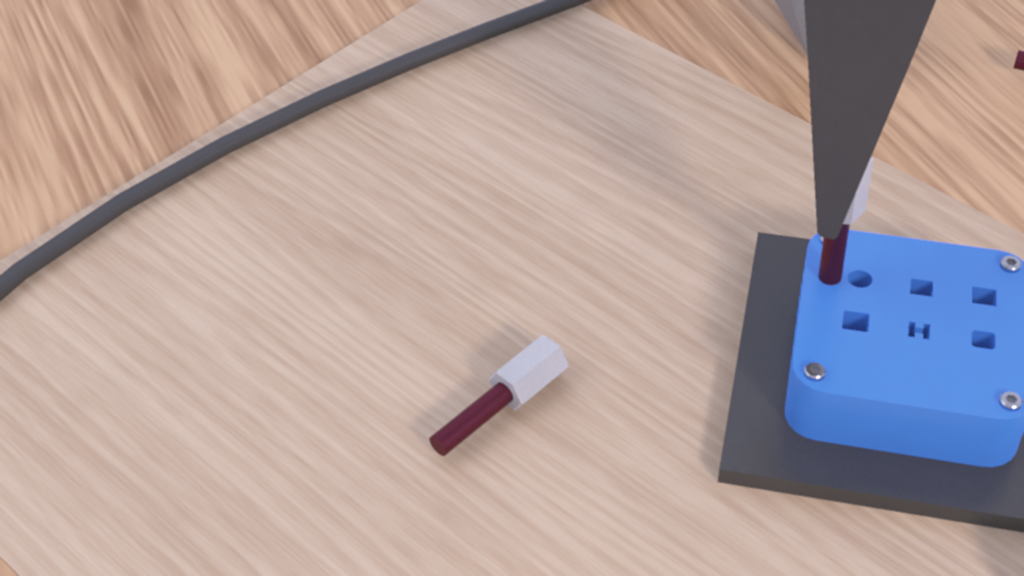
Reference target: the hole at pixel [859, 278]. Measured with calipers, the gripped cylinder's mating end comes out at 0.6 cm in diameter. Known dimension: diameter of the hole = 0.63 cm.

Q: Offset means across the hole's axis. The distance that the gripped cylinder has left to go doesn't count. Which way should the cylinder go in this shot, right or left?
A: It should go right.
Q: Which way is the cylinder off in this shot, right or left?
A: It's off to the left.
